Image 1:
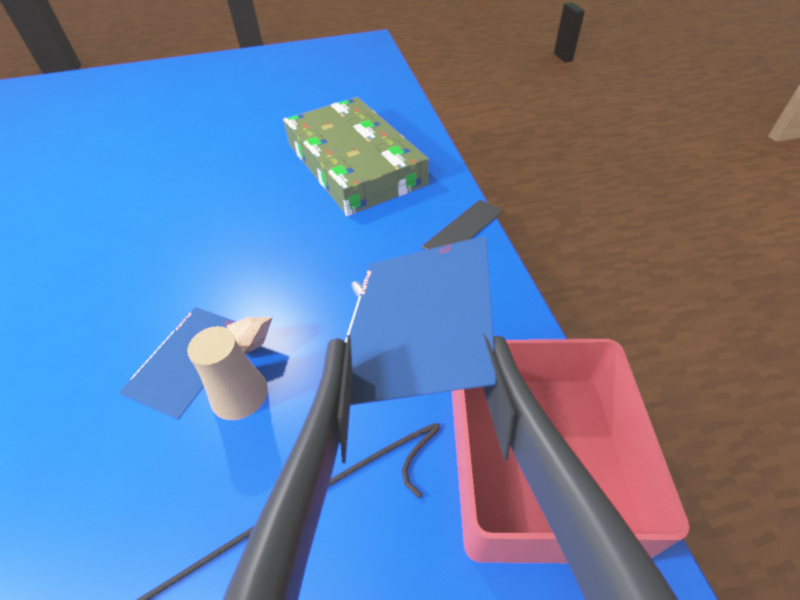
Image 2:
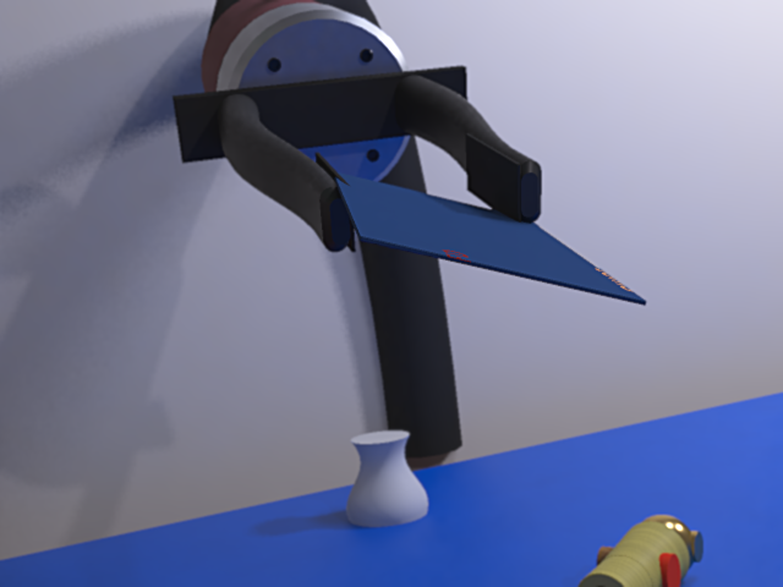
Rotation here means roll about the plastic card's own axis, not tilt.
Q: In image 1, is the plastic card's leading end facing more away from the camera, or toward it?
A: away

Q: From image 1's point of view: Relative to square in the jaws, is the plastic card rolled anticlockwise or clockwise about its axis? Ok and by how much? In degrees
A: 20° anticlockwise

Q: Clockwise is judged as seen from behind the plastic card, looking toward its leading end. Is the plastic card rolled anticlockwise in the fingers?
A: yes

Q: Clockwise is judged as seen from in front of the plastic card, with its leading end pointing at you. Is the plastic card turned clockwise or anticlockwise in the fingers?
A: clockwise
